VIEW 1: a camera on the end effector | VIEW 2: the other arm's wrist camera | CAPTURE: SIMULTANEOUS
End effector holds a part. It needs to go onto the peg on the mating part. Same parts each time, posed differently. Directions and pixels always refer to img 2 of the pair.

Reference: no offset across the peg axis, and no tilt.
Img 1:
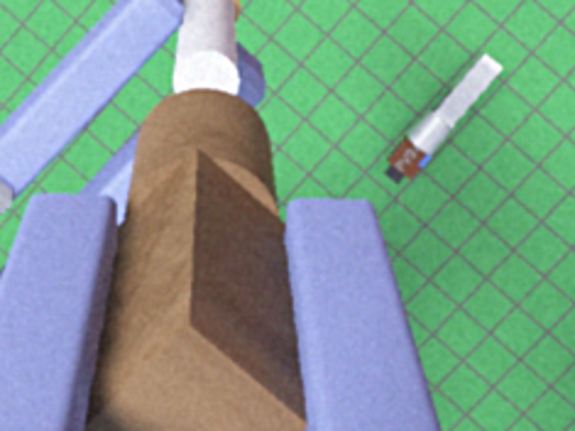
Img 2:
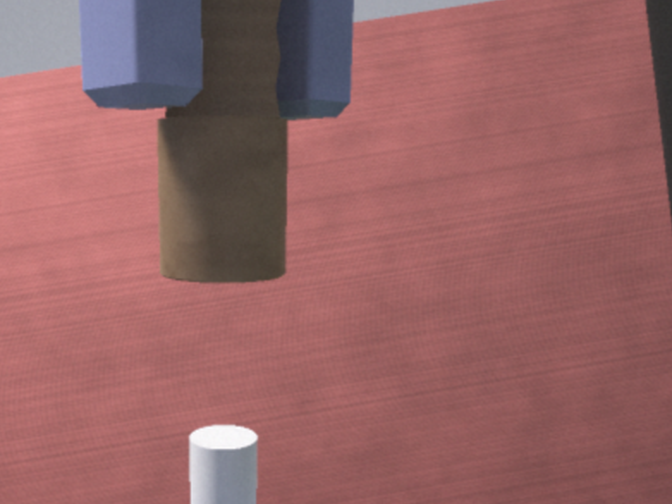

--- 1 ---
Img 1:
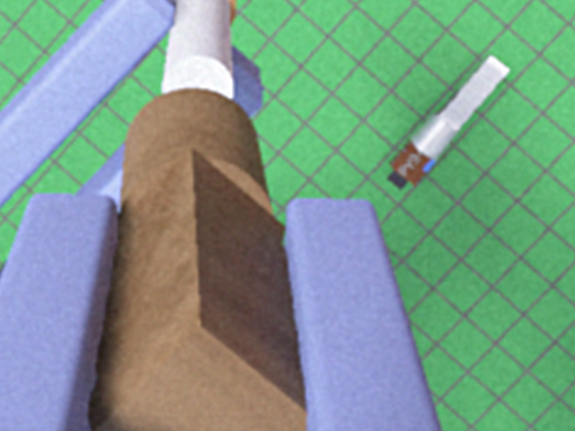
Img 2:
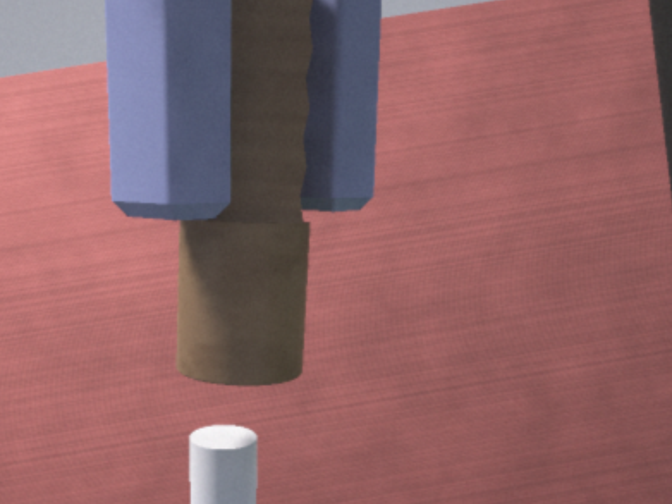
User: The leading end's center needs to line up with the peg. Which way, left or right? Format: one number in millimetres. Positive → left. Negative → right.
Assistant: 2

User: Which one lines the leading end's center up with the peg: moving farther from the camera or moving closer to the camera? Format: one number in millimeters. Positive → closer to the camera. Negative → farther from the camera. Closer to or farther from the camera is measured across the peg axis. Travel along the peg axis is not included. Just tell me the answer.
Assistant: -3

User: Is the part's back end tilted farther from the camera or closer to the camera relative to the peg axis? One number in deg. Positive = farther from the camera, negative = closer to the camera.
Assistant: 2
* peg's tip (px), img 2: (223, 436)
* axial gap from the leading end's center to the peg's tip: 11 mm

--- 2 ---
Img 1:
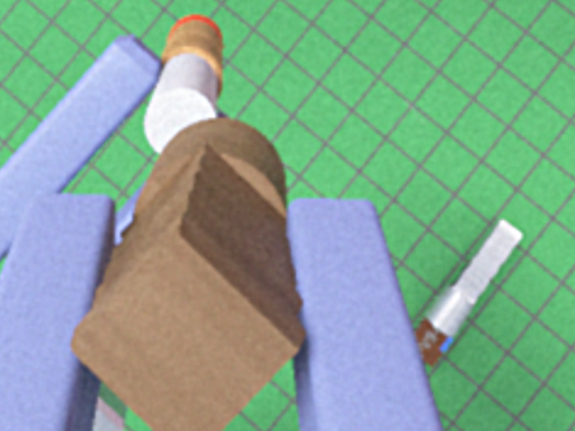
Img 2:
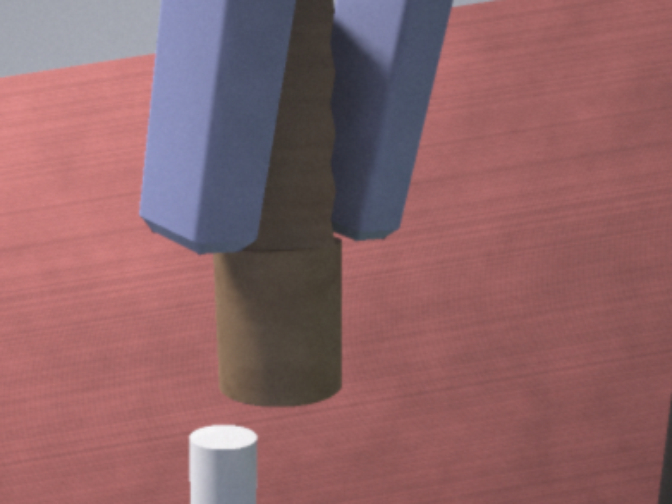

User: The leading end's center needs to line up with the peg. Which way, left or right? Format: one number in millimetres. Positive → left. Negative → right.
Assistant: 8

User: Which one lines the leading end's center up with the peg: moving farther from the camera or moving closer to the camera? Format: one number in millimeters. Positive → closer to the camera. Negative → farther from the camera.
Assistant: -1

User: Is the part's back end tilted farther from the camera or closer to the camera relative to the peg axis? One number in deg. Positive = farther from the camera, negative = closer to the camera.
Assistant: -2
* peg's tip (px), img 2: (223, 436)
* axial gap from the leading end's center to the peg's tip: 8 mm
